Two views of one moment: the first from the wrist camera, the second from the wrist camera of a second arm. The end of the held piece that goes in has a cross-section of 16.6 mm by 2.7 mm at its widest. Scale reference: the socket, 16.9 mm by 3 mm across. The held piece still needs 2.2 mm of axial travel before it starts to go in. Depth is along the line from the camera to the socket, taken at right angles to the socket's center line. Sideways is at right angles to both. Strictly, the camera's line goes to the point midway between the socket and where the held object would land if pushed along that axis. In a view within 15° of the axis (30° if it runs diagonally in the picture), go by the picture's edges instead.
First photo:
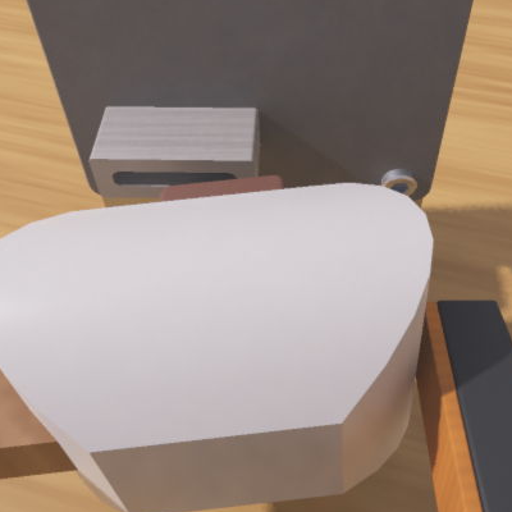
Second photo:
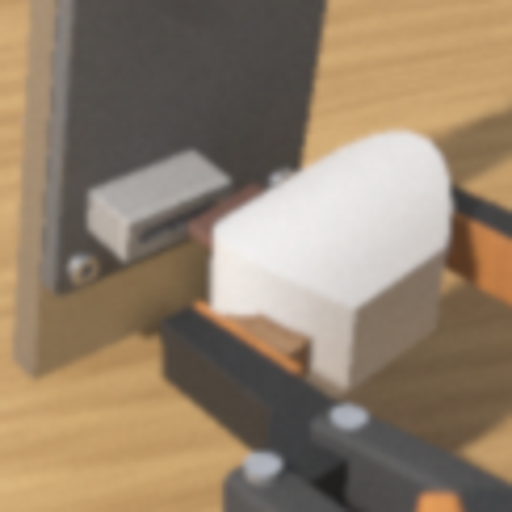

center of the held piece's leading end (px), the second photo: (221,209)
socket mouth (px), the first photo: (174,179)
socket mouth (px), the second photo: (180,221)
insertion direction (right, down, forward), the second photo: [-0.56, -0.46, 0.69]
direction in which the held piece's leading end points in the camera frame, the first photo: [-0.09, -0.67, 0.73]
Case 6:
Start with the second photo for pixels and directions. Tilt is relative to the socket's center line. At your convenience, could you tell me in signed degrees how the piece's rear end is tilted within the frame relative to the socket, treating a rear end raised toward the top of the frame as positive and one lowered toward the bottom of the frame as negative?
+6°
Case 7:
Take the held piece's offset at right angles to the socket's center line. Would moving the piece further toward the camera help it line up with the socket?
Yes
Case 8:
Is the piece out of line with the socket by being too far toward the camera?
No
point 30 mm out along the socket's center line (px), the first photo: (133,399)
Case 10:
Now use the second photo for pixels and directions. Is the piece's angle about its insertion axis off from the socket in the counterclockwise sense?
Yes.
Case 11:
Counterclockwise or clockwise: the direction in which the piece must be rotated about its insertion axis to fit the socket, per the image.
clockwise
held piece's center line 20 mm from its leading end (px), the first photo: (225,321)
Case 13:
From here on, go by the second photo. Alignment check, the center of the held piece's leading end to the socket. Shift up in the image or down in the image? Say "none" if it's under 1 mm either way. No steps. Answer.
down
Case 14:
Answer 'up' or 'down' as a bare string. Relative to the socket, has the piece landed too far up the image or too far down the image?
up
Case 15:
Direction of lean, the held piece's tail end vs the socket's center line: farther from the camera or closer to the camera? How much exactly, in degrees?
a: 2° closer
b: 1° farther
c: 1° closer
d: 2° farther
d
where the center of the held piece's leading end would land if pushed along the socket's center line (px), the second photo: (213,202)
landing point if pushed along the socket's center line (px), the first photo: (225,174)
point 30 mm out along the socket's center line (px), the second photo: (305,327)
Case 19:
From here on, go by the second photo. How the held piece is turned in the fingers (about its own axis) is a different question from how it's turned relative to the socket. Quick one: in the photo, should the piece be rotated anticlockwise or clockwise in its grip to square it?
It should be rotated clockwise in its grip.
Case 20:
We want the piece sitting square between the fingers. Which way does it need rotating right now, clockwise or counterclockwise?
It needs rotating clockwise, by 3°.
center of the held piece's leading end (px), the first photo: (223,187)
